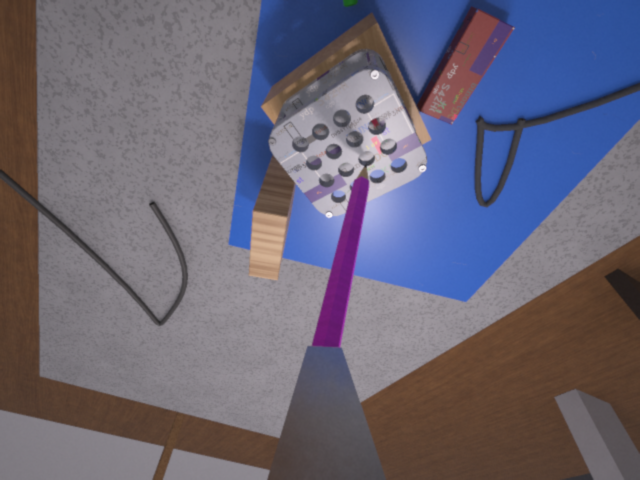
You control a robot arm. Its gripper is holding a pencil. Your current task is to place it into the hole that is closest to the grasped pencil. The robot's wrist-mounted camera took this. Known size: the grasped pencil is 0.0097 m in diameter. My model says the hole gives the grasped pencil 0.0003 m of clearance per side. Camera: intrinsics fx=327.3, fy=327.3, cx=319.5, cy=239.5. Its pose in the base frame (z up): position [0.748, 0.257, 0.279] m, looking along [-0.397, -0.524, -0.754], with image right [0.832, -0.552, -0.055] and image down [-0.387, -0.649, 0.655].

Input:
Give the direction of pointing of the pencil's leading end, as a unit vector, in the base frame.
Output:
[0.13, -0.08, -0.99]
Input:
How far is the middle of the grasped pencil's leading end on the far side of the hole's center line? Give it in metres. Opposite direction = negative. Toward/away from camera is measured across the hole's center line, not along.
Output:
0.0006
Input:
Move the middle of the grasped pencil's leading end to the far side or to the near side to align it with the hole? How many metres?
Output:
Near side, 0.0006 m
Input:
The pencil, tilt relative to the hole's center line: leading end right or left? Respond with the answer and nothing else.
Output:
Right
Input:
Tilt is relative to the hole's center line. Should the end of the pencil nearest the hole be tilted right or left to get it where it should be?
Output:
left
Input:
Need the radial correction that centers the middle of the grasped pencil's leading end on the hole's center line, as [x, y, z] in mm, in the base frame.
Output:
[1.1, 0.2, 0.0]
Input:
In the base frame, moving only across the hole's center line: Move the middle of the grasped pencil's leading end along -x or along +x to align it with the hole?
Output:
+x
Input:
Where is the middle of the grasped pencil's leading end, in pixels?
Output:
(365, 165)
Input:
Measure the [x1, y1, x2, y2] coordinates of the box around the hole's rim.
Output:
[358, 151, 375, 166]
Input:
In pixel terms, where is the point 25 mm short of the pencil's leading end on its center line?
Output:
(360, 187)
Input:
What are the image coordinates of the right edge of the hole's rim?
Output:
(375, 157)
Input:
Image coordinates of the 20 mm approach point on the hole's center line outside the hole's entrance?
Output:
(368, 175)
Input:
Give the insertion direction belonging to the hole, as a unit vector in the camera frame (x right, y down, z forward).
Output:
[0.05, -0.66, 0.75]
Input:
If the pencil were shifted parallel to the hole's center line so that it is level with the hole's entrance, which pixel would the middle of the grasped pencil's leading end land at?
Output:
(365, 159)
